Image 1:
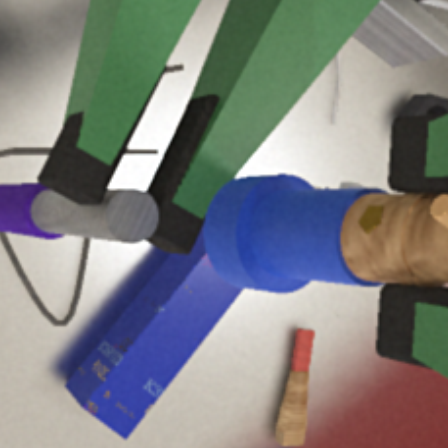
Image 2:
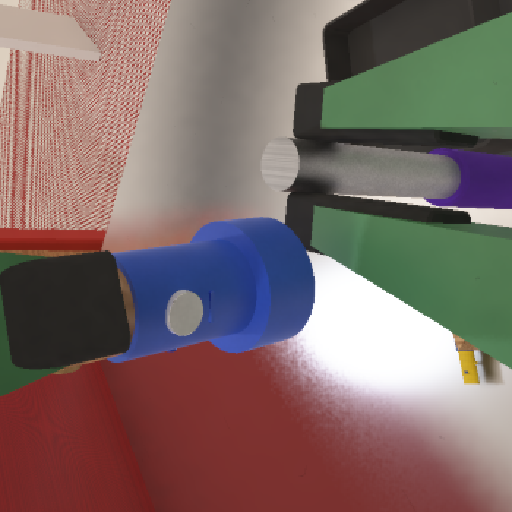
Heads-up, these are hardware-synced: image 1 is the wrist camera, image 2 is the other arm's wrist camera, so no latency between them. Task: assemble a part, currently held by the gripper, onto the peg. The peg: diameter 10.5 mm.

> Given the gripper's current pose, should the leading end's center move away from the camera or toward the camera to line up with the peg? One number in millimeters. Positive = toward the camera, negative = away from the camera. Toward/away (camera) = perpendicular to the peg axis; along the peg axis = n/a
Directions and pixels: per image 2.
-4.7

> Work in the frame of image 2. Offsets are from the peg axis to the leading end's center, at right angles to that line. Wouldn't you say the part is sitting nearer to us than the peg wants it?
Yes

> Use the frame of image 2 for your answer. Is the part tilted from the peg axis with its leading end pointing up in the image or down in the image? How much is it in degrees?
Up, 5.1°

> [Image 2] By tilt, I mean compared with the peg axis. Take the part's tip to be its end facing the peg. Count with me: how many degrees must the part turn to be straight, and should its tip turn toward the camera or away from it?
2.8 degrees, toward the camera.
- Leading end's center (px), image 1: (250, 232)
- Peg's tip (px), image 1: (132, 216)
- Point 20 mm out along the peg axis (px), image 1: (178, 219)
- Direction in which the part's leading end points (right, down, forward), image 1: [-0.53, -0.02, 0.85]
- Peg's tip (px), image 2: (279, 163)
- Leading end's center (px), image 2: (268, 277)
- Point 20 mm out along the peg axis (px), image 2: (194, 156)
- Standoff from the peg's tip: 7.1 mm
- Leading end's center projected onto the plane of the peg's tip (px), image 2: (297, 276)
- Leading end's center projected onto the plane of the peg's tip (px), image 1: (232, 230)

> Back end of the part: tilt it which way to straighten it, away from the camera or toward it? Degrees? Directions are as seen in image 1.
Toward the camera, 5.7°

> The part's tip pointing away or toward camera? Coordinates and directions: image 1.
toward
